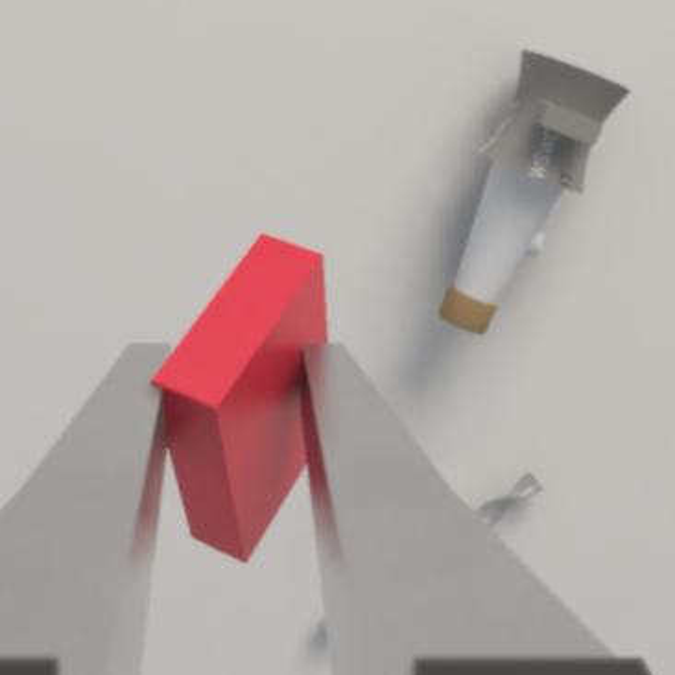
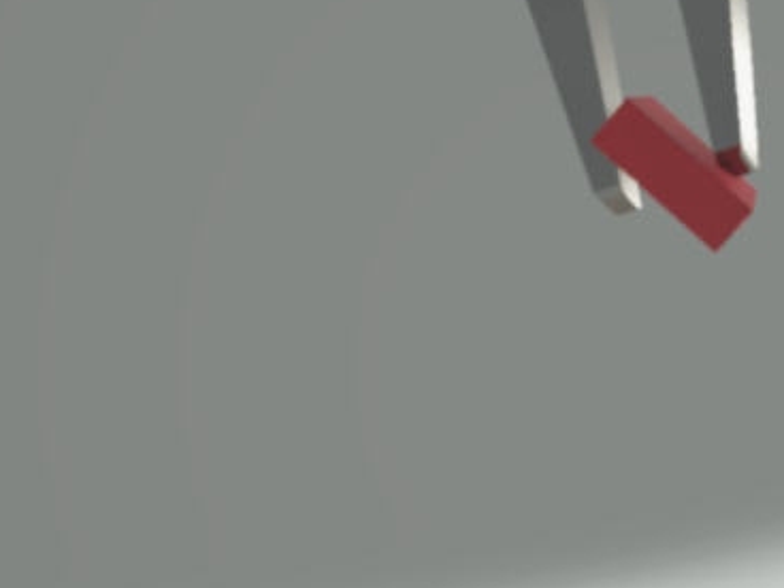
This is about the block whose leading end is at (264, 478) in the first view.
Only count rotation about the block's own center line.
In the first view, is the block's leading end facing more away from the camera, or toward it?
away
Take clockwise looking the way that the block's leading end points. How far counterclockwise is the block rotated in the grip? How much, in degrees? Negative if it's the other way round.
-30
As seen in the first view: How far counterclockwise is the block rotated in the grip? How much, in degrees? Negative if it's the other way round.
-30
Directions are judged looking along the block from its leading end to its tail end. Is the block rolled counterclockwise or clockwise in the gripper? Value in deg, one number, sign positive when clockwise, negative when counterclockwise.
-30
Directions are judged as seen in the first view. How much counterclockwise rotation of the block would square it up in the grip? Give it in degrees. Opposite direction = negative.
30
